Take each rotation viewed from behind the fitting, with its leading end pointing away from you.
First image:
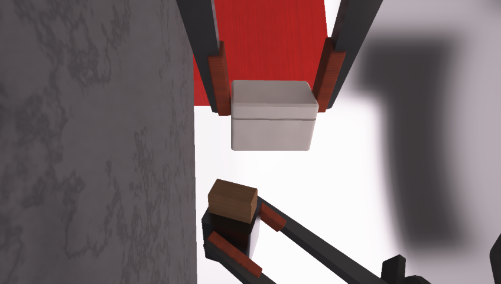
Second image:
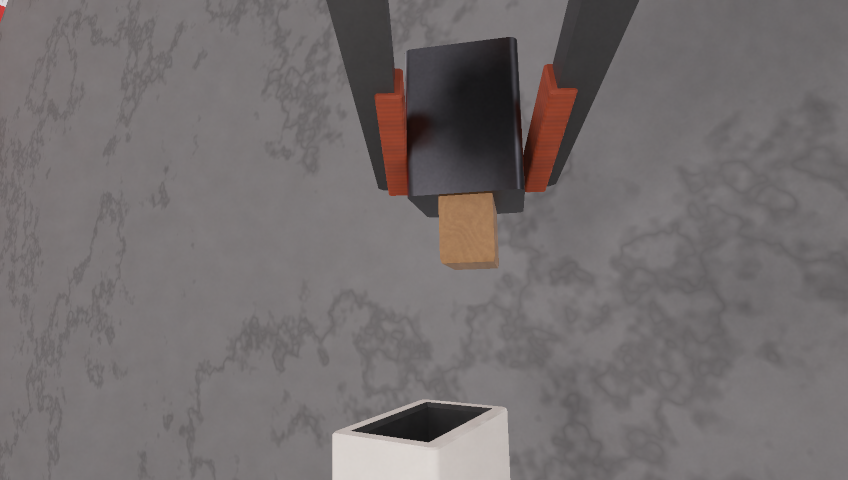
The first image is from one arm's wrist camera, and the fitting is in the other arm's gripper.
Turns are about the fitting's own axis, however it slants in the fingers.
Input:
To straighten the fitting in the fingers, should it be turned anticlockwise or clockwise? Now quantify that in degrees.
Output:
Anticlockwise, 10°
